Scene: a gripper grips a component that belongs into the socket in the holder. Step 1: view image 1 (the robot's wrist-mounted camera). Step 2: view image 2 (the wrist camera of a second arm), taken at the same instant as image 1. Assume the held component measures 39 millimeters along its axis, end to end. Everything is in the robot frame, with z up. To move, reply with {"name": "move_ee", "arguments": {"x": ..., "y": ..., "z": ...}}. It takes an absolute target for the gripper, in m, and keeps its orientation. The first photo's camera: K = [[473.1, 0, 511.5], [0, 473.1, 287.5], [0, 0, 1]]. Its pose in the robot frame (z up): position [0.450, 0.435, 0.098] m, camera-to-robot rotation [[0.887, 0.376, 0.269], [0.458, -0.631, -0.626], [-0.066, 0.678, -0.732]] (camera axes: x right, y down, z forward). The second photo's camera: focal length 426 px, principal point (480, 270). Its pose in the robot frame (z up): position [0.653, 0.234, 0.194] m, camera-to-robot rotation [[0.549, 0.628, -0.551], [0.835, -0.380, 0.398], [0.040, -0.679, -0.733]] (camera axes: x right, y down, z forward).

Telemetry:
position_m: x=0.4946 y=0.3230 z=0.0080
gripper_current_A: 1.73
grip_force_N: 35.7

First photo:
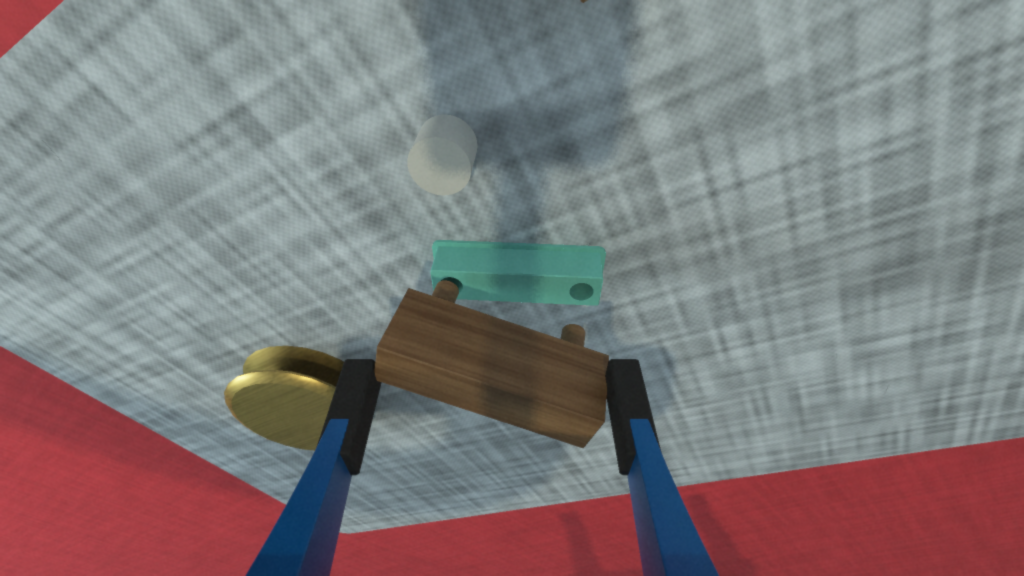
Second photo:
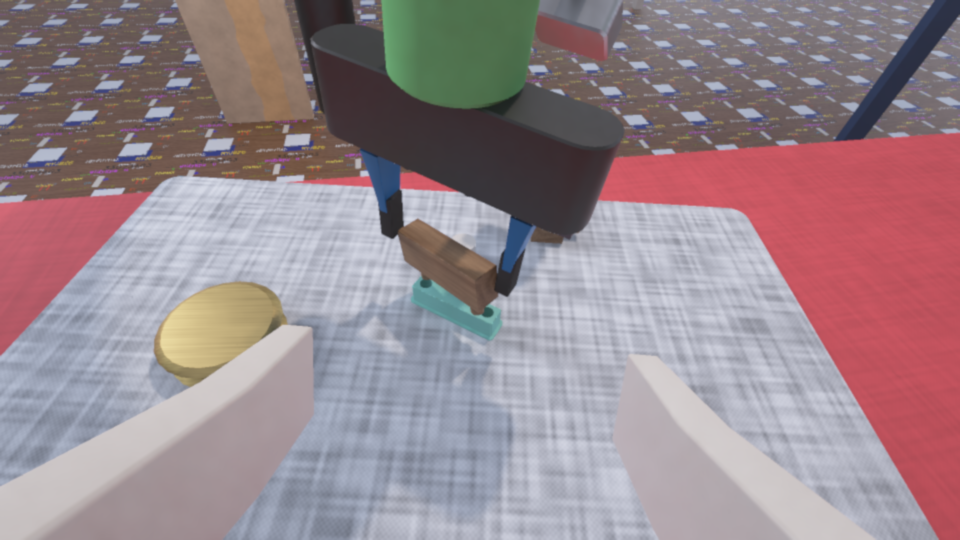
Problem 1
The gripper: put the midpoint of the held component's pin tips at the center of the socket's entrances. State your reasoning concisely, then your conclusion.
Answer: Now at x=0.4946 y=0.3230 z=0.0080
Move by x=-0.0005 y=0.0036 z=-0.0075
x: 0.4946 - 0.0005 = 0.4941
y: 0.3230 + 0.0036 = 0.3266
z: 0.0080 - 0.0075 = 0.0005
Answer: {"name": "move_ee", "arguments": {"x": 0.4941, "y": 0.3266, "z": 0.0005}}
